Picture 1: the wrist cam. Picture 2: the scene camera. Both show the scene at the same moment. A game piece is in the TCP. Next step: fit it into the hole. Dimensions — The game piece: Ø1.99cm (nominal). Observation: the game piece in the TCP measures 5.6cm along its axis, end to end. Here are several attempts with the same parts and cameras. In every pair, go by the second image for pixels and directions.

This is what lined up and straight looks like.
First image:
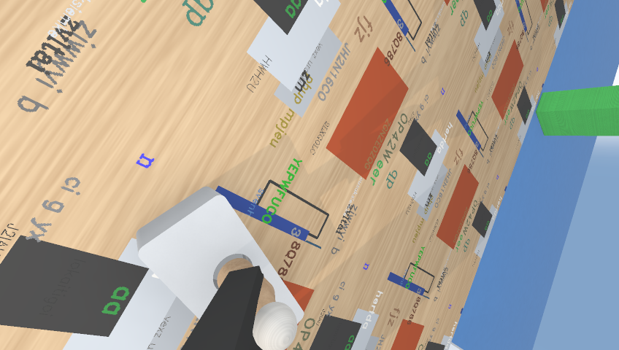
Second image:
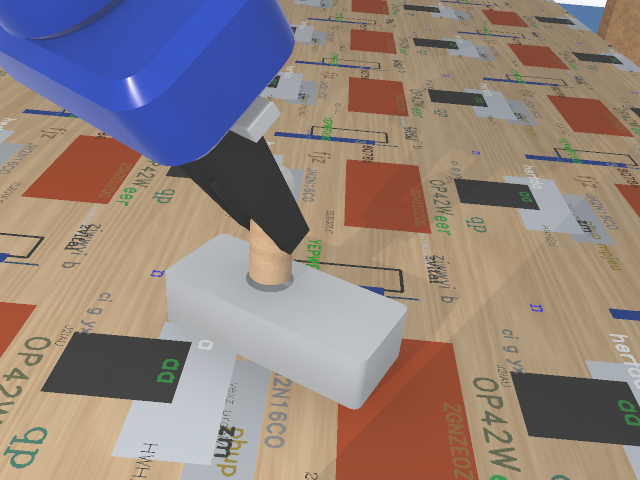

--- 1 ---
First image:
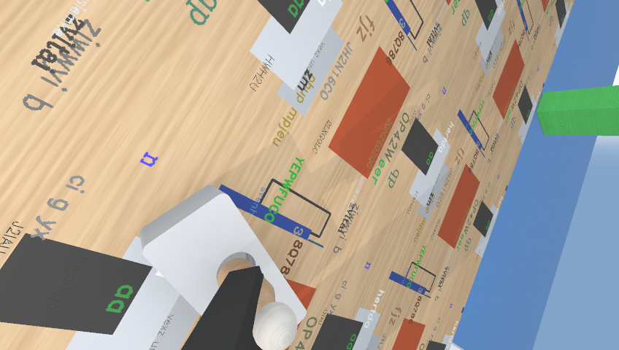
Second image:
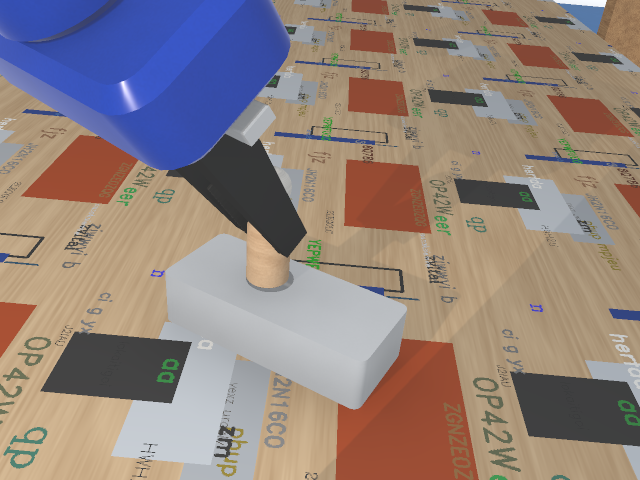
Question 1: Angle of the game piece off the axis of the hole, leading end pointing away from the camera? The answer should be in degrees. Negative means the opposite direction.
0
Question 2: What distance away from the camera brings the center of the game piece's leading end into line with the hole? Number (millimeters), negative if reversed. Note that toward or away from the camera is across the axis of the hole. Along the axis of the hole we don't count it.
1.5
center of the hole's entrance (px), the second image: (269, 277)
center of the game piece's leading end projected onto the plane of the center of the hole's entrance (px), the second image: (267, 279)

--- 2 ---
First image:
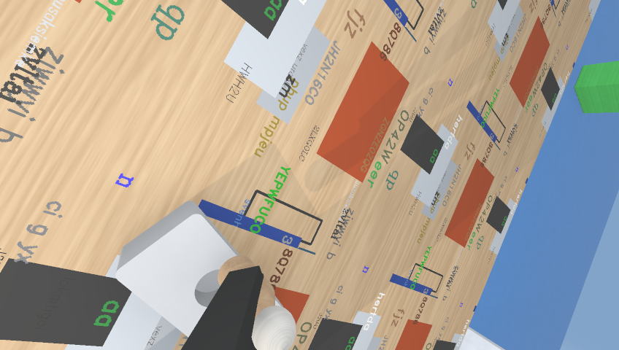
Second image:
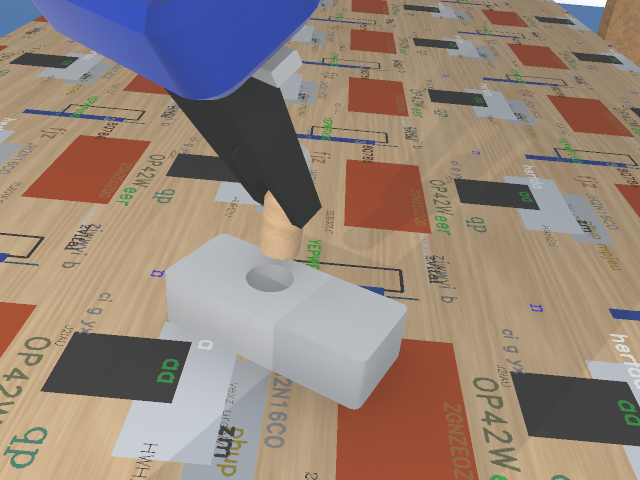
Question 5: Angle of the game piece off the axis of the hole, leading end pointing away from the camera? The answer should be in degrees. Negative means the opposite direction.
1
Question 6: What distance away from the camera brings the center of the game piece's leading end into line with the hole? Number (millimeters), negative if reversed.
-14.0
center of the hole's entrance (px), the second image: (269, 277)
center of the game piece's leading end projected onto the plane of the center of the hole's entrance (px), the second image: (278, 261)

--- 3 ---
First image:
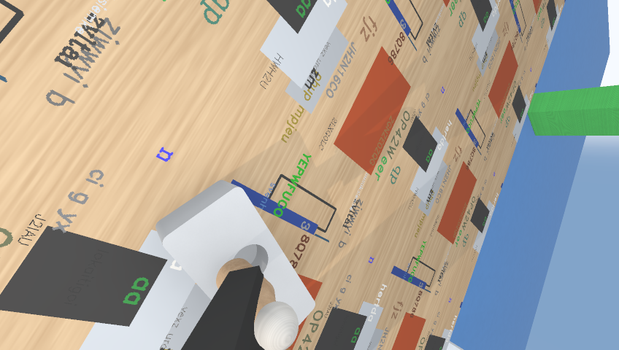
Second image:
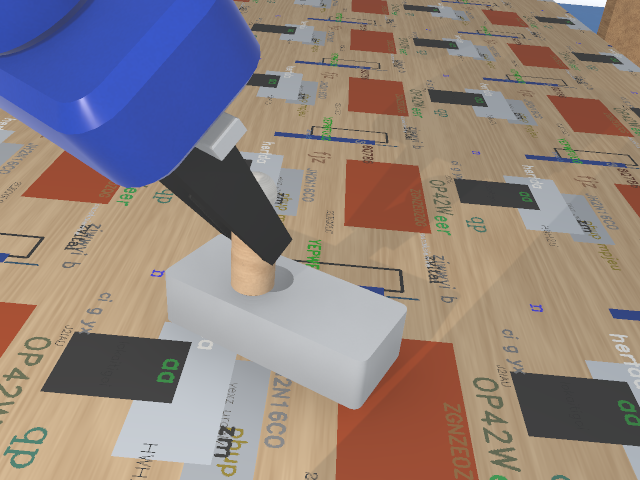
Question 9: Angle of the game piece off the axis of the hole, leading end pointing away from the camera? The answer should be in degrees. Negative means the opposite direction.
0
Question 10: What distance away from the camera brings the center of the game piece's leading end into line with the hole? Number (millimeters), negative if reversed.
7.5
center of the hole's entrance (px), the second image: (269, 277)
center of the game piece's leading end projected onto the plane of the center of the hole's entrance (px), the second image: (252, 286)

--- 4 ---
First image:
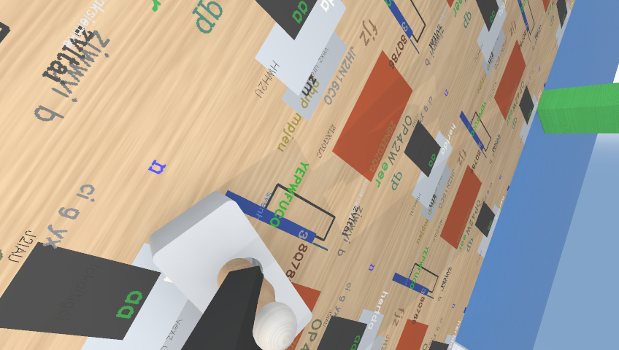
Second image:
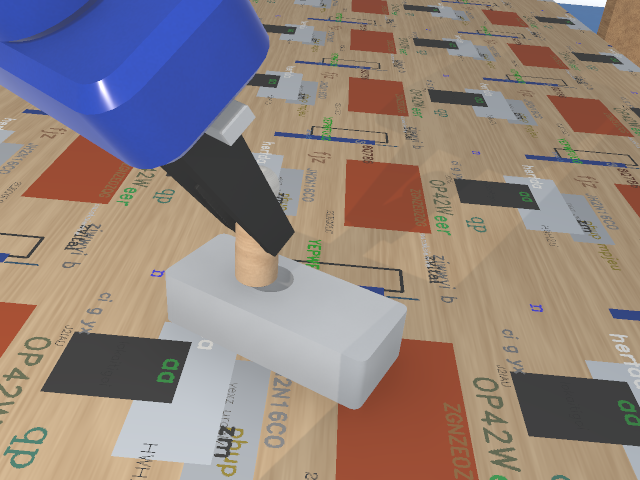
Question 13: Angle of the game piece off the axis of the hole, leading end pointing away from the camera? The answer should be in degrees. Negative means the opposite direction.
0
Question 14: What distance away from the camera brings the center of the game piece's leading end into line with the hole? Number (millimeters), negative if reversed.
-0.4
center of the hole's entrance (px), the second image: (269, 277)
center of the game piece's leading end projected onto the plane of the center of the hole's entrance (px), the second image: (256, 276)
